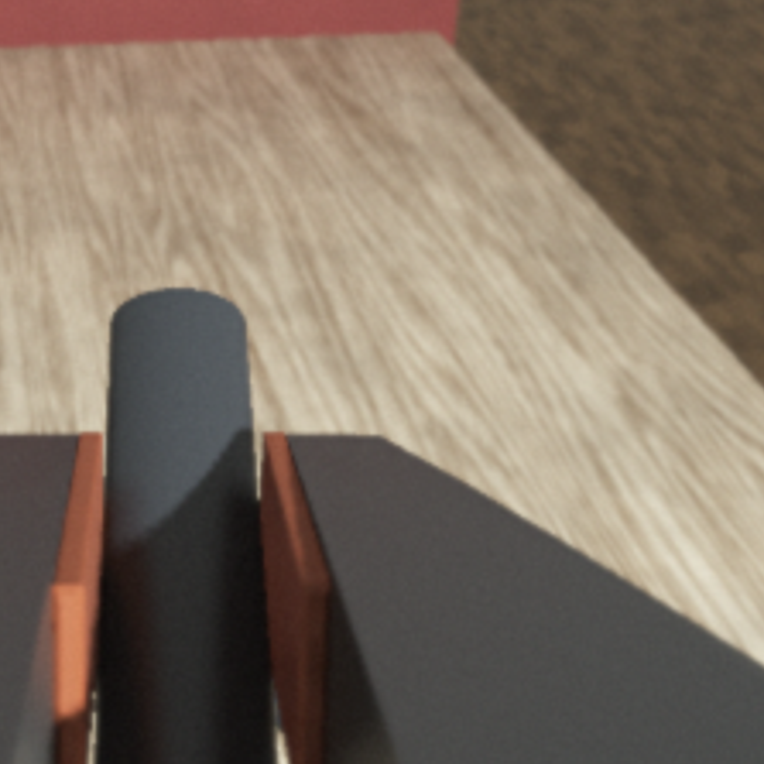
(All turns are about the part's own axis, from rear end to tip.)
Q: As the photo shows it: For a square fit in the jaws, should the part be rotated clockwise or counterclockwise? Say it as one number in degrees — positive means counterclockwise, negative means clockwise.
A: 0
